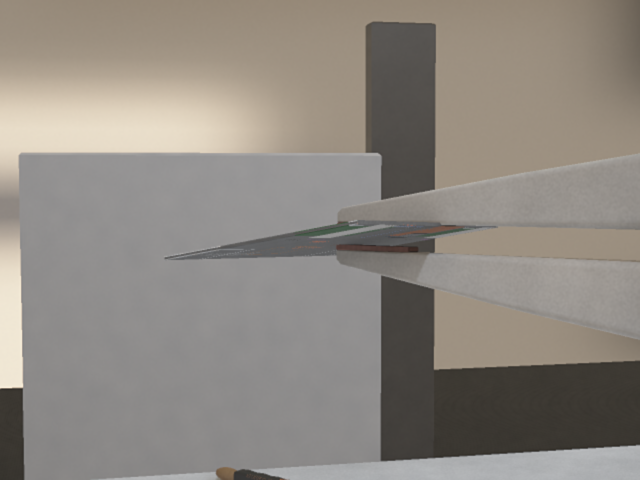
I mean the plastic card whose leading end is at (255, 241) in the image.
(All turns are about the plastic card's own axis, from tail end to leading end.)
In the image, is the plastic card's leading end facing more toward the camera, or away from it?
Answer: toward
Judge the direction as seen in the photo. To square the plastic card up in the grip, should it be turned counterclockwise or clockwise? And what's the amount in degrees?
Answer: 11° clockwise
